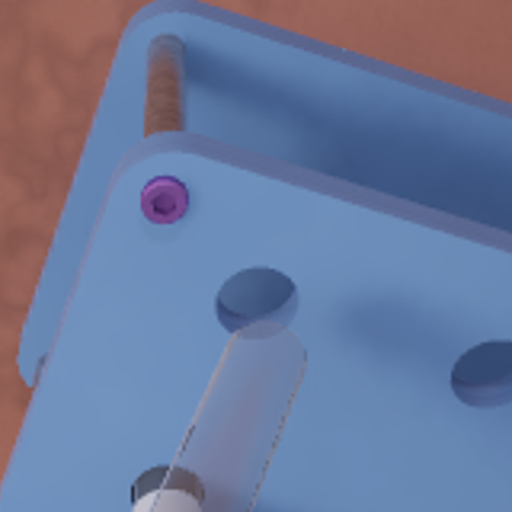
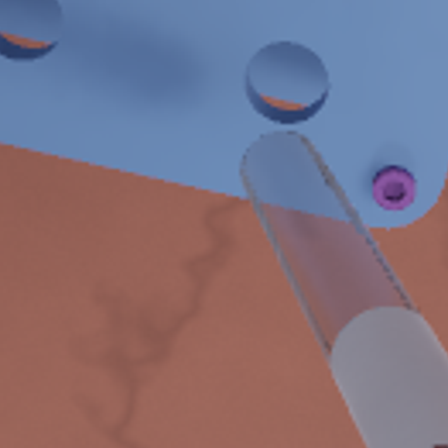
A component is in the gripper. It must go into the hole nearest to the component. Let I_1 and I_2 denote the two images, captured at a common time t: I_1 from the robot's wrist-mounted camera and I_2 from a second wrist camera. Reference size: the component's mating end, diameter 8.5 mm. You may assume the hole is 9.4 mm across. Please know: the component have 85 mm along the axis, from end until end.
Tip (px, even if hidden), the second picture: (279, 166)
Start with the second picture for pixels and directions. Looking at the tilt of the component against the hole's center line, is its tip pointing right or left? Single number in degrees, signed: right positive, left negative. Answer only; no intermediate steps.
-15
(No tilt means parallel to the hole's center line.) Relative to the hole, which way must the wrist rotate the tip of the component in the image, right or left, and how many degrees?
Right, 15 degrees
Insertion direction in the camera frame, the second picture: [-0.08, -0.43, 0.90]
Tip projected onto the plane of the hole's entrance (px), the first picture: (260, 273)
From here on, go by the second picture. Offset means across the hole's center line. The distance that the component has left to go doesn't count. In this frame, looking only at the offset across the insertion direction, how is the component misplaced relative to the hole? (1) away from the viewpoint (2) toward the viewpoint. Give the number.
1
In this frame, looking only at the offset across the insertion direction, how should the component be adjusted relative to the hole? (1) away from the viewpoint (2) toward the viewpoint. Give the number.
2
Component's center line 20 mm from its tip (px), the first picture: (221, 463)
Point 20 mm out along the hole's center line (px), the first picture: (265, 408)
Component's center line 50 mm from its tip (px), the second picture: (410, 403)
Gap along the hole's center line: 0.0161 m
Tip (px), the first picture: (267, 355)
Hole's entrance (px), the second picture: (286, 83)
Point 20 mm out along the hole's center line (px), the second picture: (273, 143)
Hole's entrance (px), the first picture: (257, 304)
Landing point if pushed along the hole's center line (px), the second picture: (289, 116)
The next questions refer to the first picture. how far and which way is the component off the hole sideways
0.6 mm right
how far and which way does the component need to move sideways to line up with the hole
0.6 mm left
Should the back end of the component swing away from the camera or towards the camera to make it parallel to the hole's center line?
Away
